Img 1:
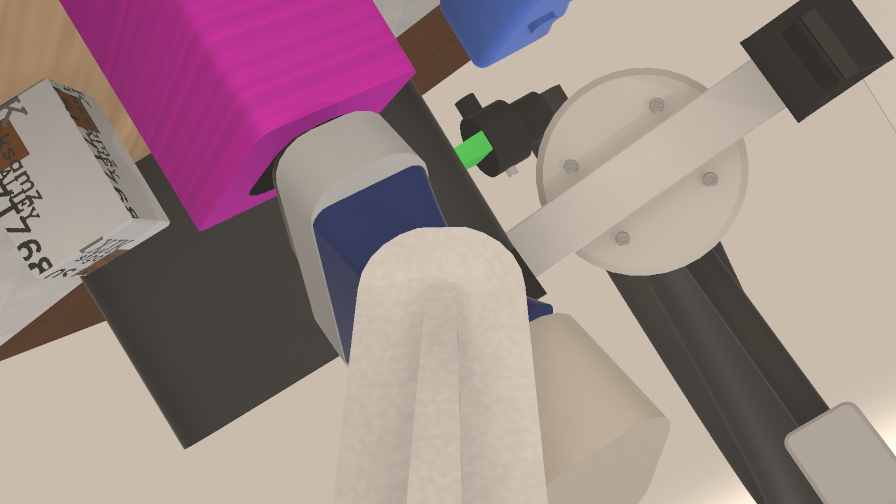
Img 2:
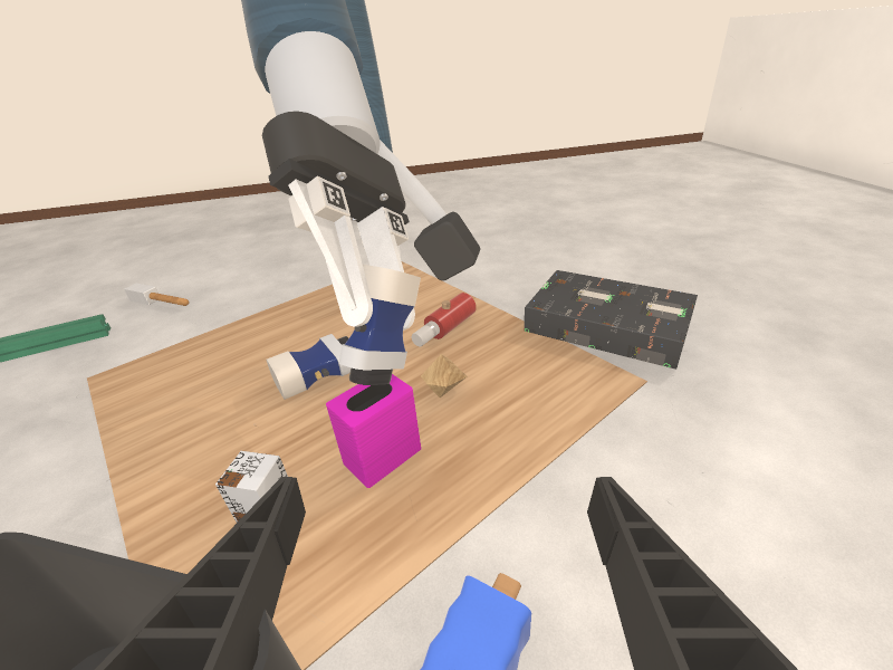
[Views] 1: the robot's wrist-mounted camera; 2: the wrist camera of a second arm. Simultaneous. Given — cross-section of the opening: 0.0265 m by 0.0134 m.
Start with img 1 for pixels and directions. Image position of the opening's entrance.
[300, 156]
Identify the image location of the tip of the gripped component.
[320, 194]
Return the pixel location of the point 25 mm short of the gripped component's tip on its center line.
[411, 310]
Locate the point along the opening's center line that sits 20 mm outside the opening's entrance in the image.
[369, 271]
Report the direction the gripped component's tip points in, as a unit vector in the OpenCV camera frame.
[-0.55, -0.63, 0.55]
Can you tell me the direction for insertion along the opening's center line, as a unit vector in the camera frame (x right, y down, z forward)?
[-0.52, -0.85, 0.01]
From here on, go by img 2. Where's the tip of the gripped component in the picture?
[369, 381]
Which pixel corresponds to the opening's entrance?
[369, 396]
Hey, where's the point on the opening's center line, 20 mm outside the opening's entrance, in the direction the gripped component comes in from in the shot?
[363, 365]
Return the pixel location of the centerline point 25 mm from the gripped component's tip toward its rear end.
[379, 334]
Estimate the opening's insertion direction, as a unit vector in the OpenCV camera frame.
[0.07, 0.83, 0.55]
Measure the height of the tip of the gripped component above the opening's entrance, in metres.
0.007
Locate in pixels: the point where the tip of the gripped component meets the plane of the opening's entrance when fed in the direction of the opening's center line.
[372, 391]
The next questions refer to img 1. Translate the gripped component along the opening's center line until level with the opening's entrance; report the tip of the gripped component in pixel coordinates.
[295, 154]
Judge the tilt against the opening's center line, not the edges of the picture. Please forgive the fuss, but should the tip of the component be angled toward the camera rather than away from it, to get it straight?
Yes
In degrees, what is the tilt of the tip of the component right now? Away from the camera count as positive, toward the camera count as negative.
+33°
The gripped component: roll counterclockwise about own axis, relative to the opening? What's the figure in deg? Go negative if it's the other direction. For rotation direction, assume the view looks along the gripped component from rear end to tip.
13
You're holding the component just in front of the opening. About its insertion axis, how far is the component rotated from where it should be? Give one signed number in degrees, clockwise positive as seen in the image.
-13°
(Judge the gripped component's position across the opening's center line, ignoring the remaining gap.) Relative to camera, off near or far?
Near
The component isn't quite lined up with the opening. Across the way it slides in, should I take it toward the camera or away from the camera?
away
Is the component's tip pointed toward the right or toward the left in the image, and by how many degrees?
Toward the left, 5°
